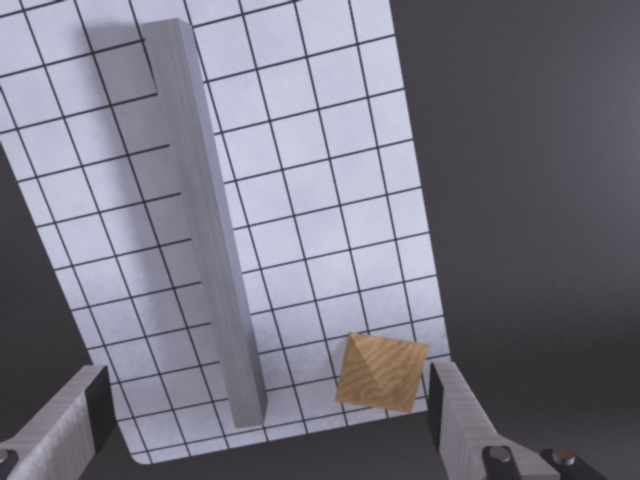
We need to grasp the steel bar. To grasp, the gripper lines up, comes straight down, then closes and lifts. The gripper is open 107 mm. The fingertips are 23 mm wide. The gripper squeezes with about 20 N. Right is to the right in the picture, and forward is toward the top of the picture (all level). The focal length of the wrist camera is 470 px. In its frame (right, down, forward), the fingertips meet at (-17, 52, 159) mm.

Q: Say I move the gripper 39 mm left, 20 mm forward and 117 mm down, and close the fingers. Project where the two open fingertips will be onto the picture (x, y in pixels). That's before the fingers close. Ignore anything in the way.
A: (127, 239) and (316, 237)

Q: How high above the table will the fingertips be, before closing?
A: 6 mm

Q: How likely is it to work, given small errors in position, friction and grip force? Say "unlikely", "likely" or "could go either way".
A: likely
